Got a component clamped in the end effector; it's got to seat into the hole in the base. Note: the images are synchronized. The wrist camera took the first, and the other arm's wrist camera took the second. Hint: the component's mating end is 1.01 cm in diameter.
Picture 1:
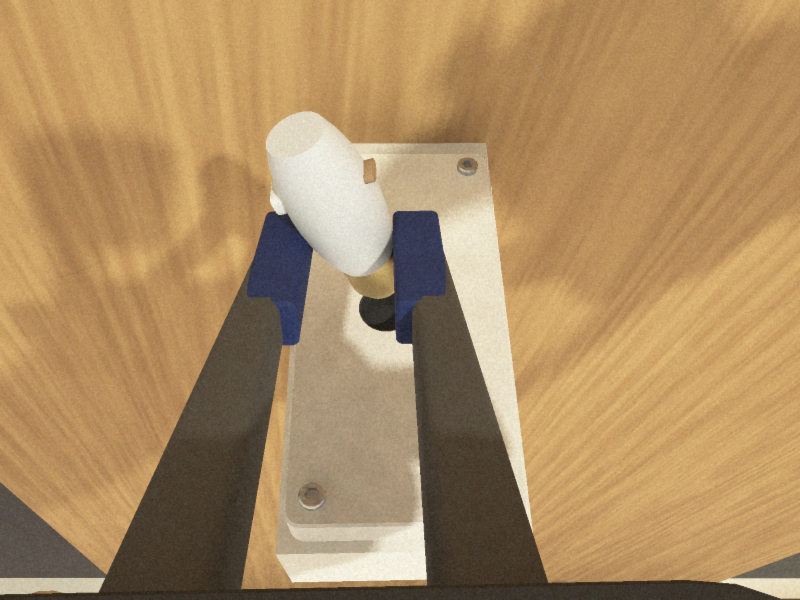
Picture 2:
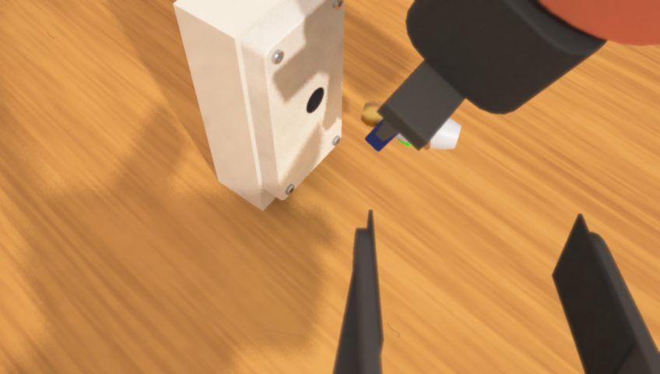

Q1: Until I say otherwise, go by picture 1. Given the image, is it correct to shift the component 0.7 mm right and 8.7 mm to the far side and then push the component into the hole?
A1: Not yet. Tilt the component's tail end 19° right and 2° to the near side, pivoting on its leading end. Then make that move, and slide it straight in.
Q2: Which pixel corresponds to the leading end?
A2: (382, 282)
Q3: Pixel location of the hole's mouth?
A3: (386, 307)
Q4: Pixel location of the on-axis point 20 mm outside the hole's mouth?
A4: (386, 253)
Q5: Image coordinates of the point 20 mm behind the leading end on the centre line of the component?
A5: (341, 212)
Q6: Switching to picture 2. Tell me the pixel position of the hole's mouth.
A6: (315, 100)
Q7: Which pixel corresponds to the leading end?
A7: (363, 111)
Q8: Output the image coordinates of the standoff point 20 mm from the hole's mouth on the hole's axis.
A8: (354, 123)
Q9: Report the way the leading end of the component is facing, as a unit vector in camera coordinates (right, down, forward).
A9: [-0.95, -0.28, 0.14]
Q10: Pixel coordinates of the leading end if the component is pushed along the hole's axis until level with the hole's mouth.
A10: (316, 84)
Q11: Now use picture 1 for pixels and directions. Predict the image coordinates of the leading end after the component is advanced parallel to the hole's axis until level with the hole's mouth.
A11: (383, 342)
